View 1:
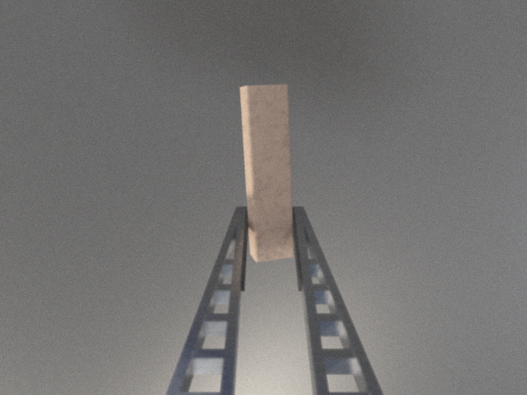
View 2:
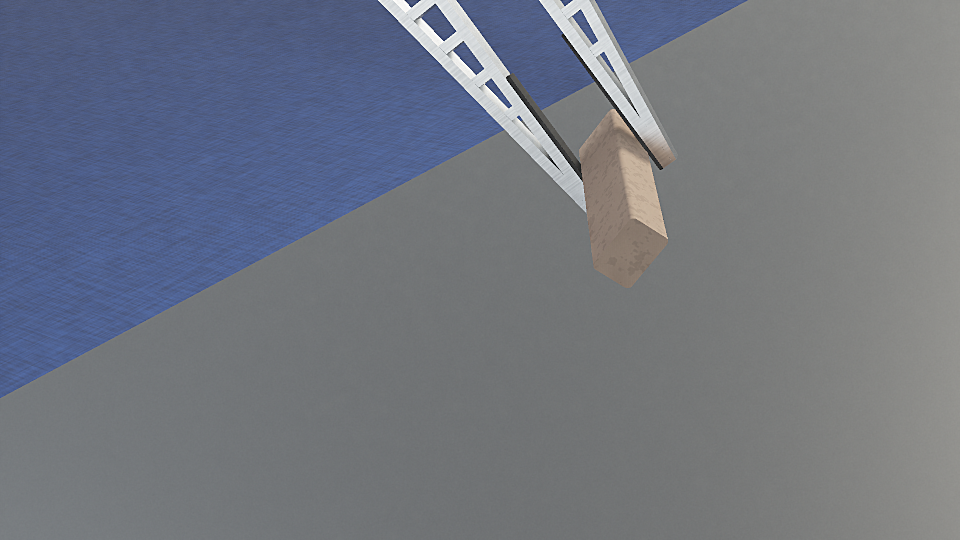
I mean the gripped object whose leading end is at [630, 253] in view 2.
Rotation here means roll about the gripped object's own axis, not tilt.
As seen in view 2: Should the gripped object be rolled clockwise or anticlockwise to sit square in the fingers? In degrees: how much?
16° clockwise

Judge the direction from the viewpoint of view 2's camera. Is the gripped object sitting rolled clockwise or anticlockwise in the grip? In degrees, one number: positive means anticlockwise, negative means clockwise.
16

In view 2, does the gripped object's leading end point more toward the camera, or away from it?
toward

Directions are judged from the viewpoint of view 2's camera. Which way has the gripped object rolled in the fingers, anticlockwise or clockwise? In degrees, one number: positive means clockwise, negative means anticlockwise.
-16

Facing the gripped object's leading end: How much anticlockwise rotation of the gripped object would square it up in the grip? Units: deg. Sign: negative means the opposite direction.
-16
